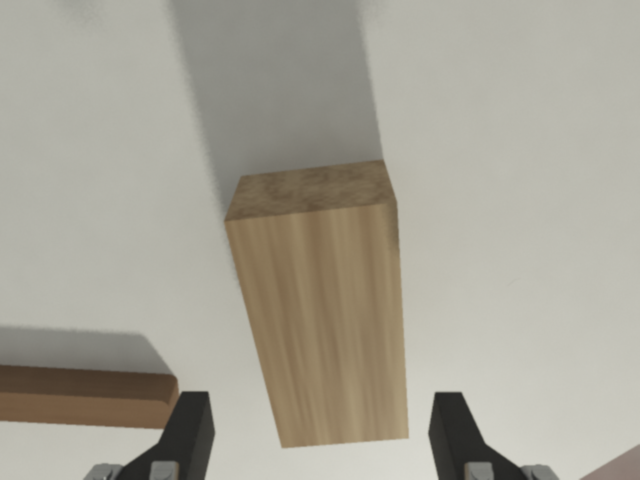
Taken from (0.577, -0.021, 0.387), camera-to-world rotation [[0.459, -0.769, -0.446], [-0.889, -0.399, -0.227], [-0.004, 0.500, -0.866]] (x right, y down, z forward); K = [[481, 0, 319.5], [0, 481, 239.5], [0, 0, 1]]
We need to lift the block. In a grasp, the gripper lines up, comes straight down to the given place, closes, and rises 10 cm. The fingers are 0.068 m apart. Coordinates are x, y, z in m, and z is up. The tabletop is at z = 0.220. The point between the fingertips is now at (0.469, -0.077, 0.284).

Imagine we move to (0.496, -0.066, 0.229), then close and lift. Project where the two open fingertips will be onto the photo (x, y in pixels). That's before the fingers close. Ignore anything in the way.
(239, 241) and (417, 242)

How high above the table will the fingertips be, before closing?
0.009 m

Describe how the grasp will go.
It's held firmly, and lifts cleanly.
